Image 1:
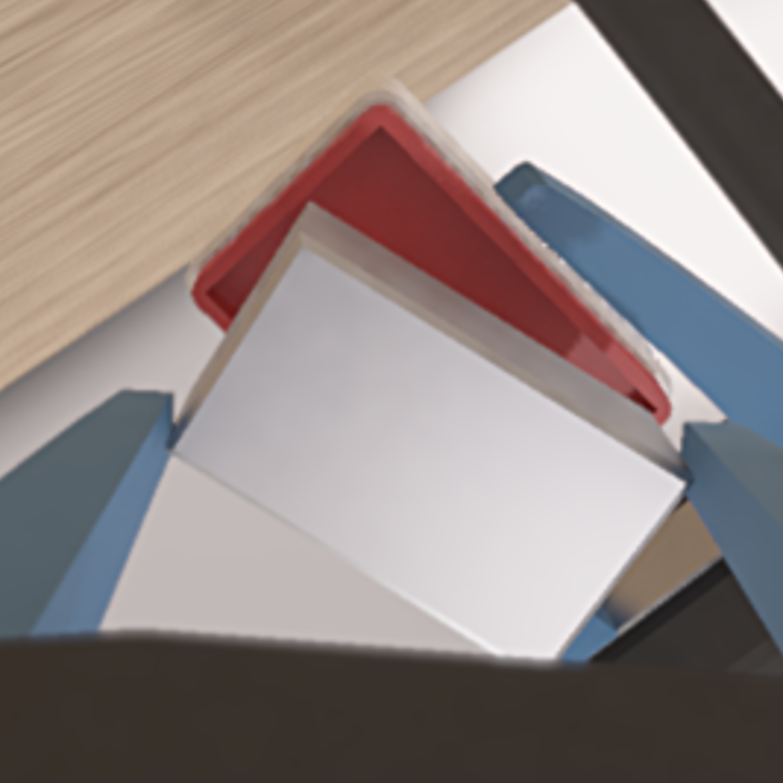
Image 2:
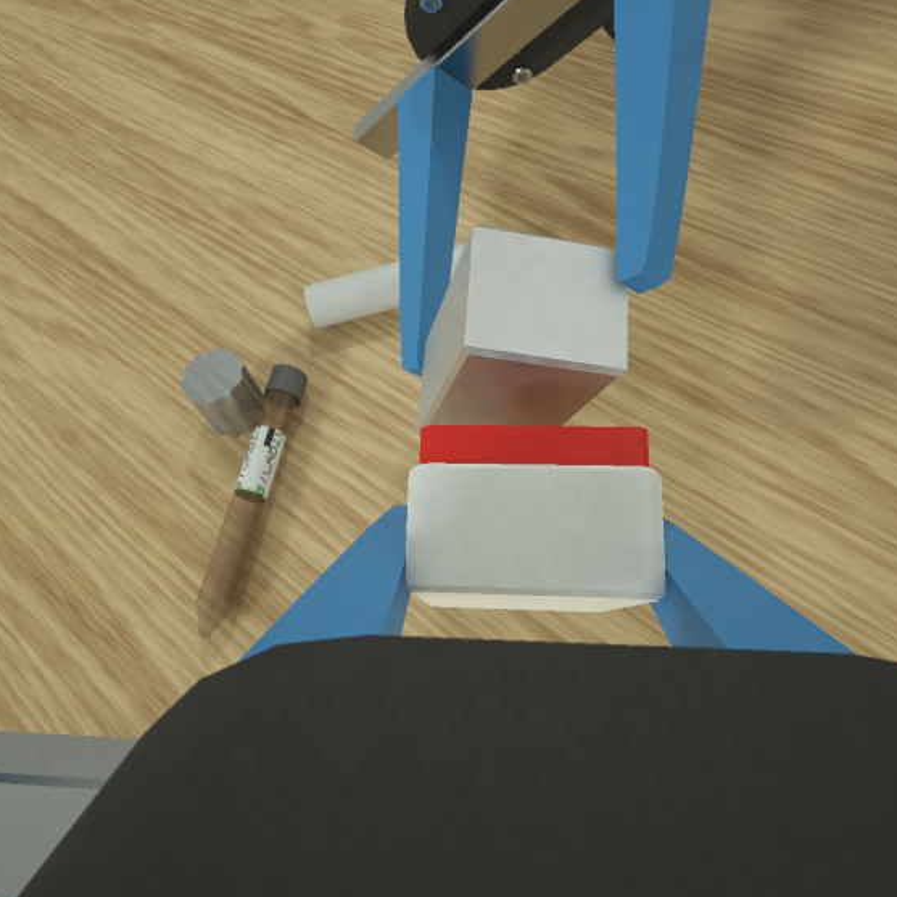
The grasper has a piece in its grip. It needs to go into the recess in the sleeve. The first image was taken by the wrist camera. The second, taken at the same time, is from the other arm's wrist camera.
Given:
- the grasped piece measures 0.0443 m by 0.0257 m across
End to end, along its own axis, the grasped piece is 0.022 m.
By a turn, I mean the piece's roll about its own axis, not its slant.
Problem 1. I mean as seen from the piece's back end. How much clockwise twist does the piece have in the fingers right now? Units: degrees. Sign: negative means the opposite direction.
29.7
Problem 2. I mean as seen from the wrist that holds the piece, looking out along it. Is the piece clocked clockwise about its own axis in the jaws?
yes
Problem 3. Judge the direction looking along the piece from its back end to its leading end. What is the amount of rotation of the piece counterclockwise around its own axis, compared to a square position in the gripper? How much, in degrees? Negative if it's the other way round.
-29.7
